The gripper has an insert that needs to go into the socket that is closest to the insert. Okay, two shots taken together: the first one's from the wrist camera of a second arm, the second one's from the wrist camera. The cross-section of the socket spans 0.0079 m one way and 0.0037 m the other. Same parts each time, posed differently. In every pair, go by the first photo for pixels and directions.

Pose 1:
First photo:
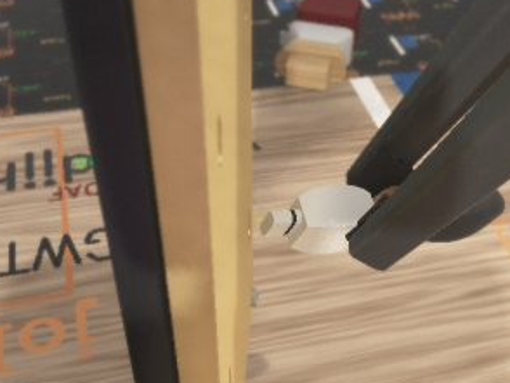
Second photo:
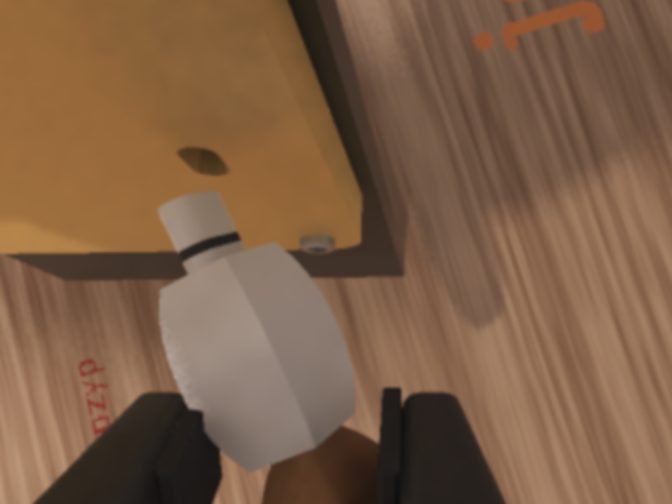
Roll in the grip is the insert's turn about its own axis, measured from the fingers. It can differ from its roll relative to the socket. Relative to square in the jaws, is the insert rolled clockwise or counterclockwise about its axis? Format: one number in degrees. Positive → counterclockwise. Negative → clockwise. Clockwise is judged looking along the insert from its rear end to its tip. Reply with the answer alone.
20
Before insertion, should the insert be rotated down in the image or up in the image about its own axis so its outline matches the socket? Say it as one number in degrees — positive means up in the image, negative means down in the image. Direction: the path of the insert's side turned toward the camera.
19
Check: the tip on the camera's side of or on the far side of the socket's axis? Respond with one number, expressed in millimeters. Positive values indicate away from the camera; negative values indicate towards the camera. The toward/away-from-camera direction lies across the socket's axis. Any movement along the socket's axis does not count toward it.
-1.5

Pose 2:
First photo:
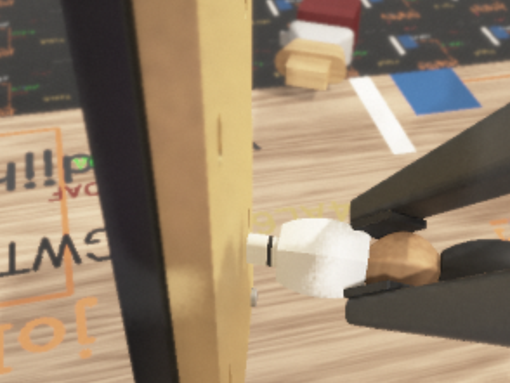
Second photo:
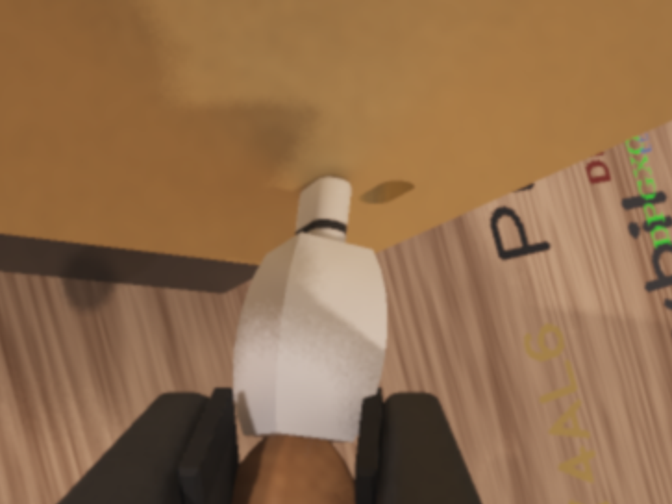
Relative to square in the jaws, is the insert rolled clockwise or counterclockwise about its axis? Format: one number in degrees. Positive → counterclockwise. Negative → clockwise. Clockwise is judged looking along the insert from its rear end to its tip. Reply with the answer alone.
-29
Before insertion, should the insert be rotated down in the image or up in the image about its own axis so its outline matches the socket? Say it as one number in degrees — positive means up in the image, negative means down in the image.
3
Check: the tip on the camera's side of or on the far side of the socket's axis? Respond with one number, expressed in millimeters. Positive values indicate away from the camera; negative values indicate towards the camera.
-3.8

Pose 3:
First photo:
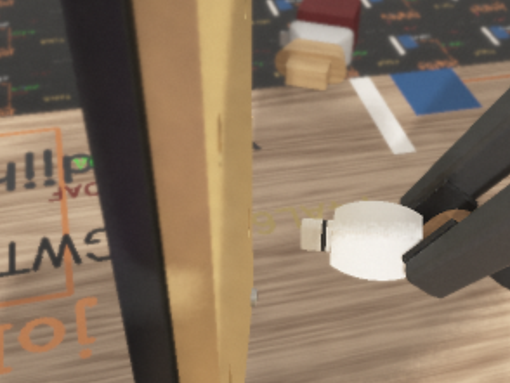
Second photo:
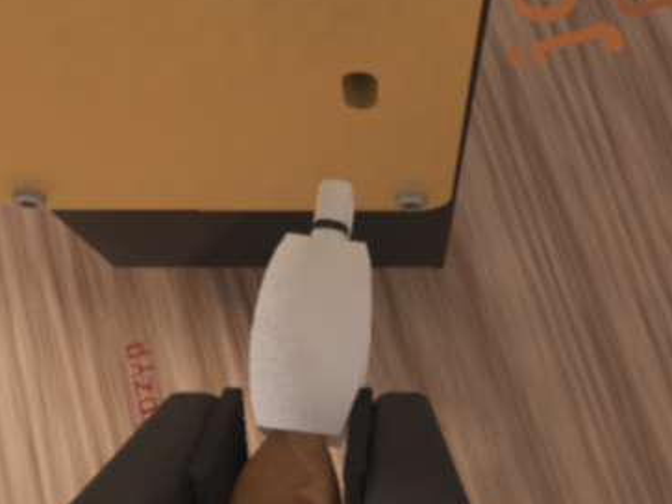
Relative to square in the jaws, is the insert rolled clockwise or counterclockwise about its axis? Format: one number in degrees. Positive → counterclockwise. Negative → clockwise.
-3
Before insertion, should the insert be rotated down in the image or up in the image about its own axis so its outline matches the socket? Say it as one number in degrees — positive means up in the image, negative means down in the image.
-2
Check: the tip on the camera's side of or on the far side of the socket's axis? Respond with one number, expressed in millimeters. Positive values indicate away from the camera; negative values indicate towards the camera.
-1.5
